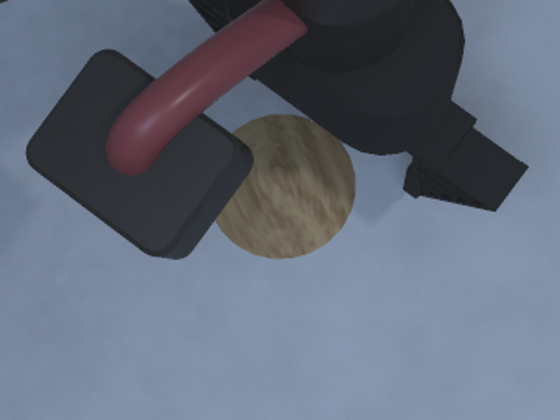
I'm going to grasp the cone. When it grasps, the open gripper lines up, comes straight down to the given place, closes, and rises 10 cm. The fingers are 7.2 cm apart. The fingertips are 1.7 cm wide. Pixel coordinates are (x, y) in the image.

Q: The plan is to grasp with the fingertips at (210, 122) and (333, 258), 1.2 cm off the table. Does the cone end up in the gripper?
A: No
